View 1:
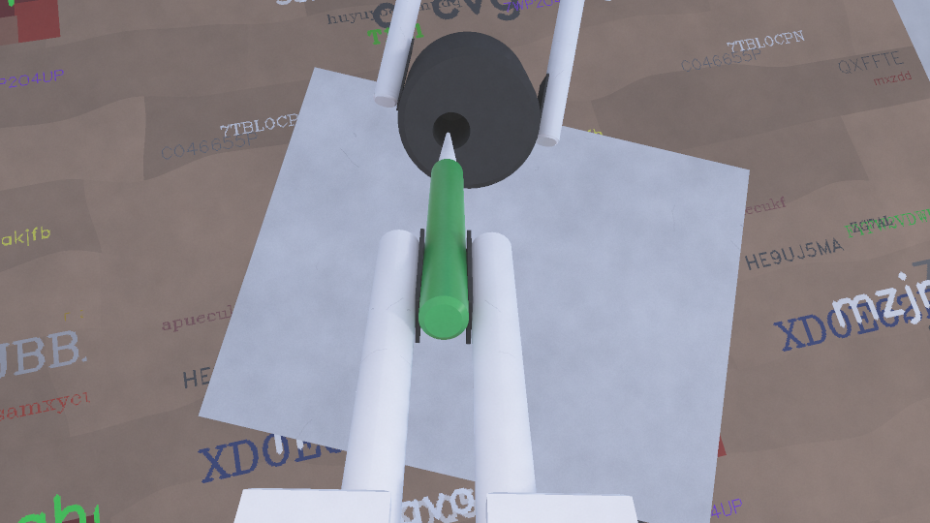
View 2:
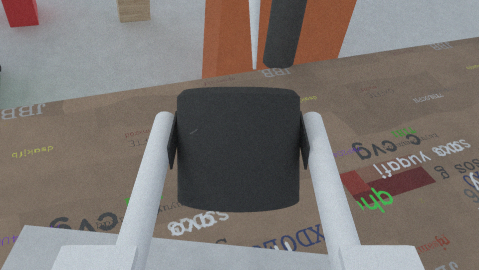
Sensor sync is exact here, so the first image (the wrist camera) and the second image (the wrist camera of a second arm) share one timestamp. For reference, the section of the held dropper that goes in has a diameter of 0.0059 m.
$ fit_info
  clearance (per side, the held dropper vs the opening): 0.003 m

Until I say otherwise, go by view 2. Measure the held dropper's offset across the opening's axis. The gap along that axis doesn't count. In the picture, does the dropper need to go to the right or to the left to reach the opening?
It needs to go to the left.

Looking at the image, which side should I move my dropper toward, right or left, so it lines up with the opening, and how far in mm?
Left, 1 mm

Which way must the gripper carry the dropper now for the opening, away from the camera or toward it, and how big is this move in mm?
Away from the camera, 1 mm.

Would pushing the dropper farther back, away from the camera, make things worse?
No

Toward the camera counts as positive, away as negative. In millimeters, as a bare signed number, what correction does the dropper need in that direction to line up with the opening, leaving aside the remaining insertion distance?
-1
